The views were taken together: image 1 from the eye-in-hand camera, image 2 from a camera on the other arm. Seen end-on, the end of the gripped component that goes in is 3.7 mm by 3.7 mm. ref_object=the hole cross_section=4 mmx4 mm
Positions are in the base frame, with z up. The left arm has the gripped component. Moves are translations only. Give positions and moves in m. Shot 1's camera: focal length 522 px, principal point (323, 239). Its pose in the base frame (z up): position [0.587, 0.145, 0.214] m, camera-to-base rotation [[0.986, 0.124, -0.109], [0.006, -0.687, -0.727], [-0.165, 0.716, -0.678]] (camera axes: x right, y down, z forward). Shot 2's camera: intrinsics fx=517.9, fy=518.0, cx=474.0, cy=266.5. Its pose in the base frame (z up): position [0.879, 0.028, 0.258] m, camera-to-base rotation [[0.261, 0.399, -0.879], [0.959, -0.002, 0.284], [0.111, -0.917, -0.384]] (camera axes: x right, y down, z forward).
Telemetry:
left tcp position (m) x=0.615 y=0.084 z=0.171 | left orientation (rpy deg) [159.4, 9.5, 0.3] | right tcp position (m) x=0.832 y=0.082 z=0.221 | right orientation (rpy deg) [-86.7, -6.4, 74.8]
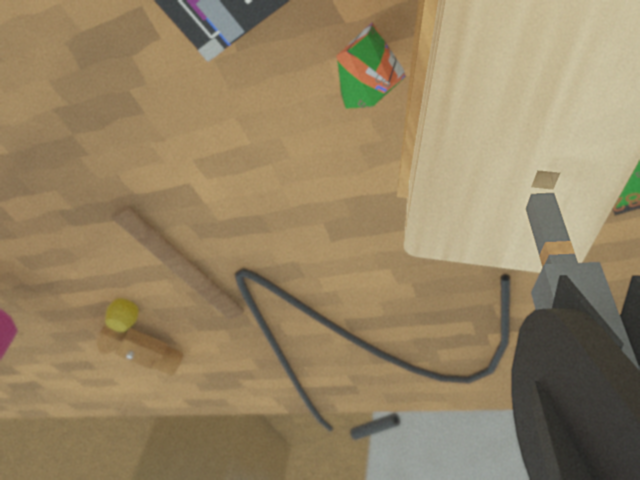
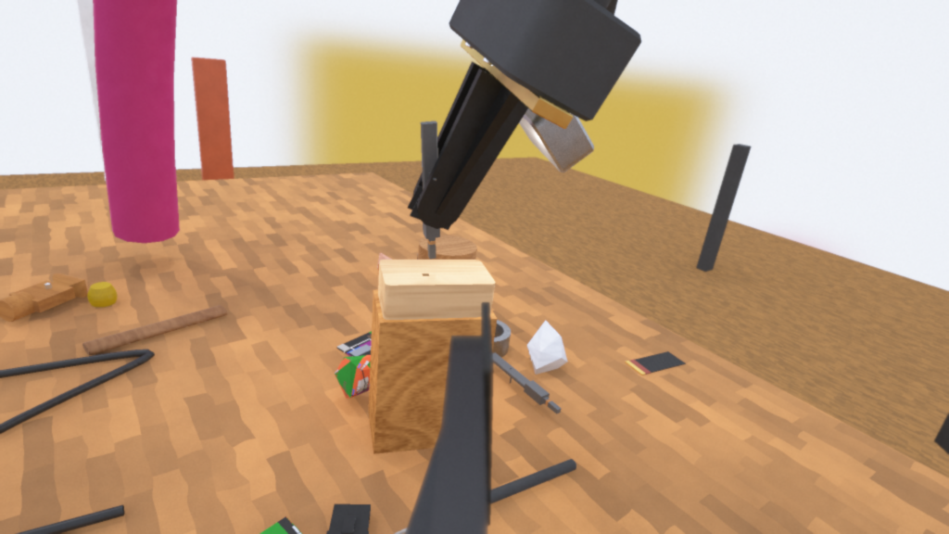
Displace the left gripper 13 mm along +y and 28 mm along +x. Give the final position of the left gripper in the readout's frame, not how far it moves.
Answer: x=0.643 y=0.097 z=0.171
